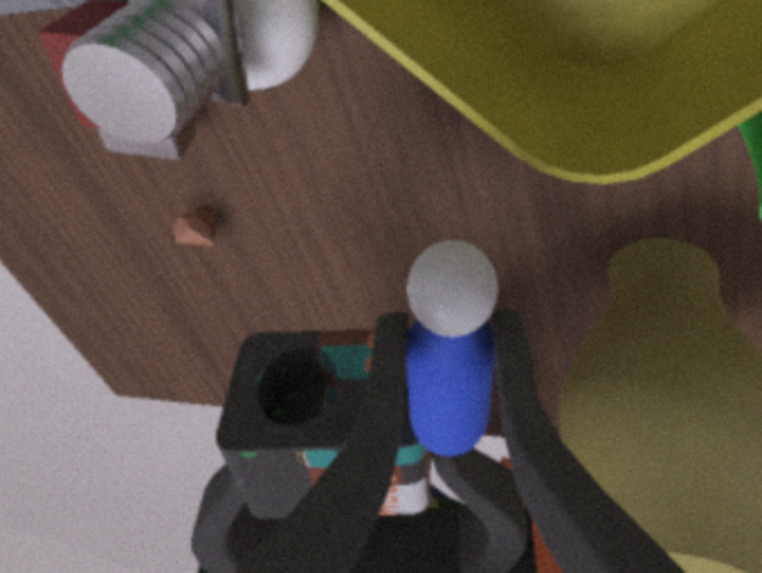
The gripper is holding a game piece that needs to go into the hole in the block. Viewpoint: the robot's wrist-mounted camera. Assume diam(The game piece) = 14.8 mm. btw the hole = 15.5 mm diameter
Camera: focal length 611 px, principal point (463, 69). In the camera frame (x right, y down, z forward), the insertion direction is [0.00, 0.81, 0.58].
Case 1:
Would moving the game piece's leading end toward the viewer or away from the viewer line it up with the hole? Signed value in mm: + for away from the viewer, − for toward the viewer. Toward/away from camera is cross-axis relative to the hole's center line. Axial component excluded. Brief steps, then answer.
Leading end at (449, 413), hole at (298, 384)
Gap along the axis ≈ 0.5 mm
Pushed straight in, it lands at (449, 414)
Its miss has a component of 70.9 px toward the viewer
Scale that way ≈ 5.14 px/mm
Offset = 70.9 / 5.14 = 13.8 mm
=> +13.8
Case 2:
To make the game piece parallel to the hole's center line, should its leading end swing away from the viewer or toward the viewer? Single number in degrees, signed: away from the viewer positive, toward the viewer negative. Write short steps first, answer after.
If it were straight, the game piece would be seen about 25° from end-on
It's seen about 23° from end-on
Its back end leans 25 - 23 = 2° toward the viewer, so its leading end points away from the viewer
=> -2
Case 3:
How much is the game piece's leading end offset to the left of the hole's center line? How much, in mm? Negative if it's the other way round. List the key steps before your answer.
Leading end at (449, 413), hole at (298, 384)
Gap along the axis ≈ 0.5 mm
Pushed straight in, it lands at (449, 414)
Its miss has a component of 145.6 px to the right
Scale that way ≈ 5.34 px/mm
Offset = 145.6 / 5.34 = 27.3 mm
=> -27.3
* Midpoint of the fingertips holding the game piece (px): (450, 324)
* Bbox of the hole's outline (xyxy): [257, 347, 337, 425]
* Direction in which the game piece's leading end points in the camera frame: [-0.02, 0.79, 0.61]
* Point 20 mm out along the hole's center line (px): (280, 326)
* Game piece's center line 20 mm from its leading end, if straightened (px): (448, 356)
